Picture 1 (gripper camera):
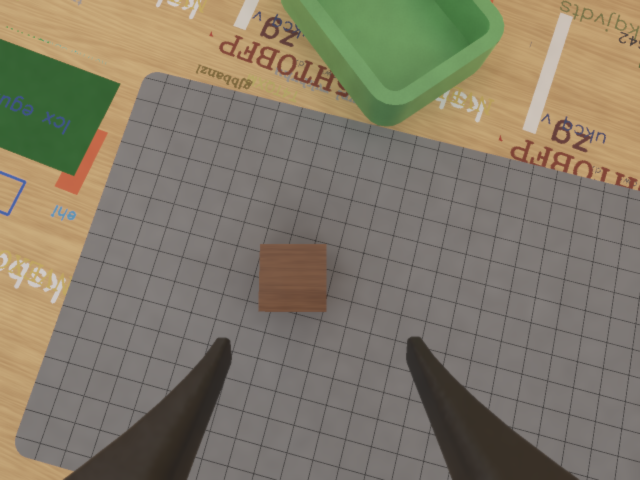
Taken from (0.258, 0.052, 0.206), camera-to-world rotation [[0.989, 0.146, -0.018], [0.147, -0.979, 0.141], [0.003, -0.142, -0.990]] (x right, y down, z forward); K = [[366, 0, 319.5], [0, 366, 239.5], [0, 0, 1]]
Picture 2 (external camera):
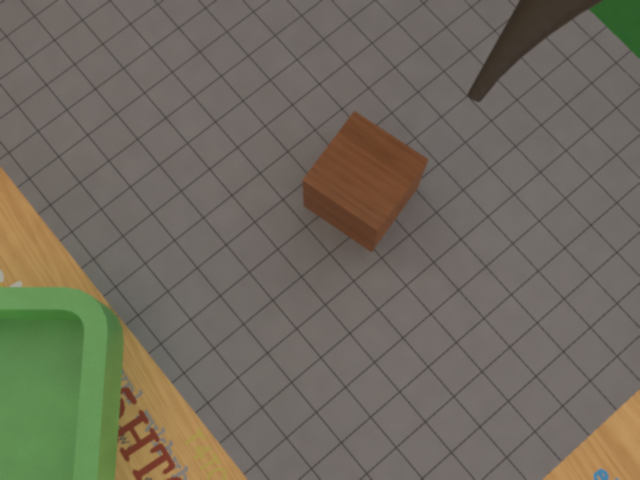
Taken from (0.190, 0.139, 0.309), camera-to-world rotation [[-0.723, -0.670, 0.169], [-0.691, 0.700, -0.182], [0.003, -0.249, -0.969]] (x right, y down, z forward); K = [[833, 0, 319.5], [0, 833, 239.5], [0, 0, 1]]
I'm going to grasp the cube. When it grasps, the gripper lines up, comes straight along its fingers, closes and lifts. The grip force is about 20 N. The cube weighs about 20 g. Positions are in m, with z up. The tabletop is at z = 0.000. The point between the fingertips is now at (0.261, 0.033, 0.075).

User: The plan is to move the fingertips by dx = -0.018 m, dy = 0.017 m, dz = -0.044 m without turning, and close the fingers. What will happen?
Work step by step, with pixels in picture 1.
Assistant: Open fingertips: (223, 293) and (351, 292)
Their height above the table: 0.031 m
Way in: clear.
The fingers overlap it by 0.004 m from their tips.
Width at the pads: 0.031 m
Once gripped, the pads press on it head-on.
Weight: about 20 g
Center of mass: (295, 278)
The pads can hold that.
Answer: It's held firmly, and lifts cleanly.
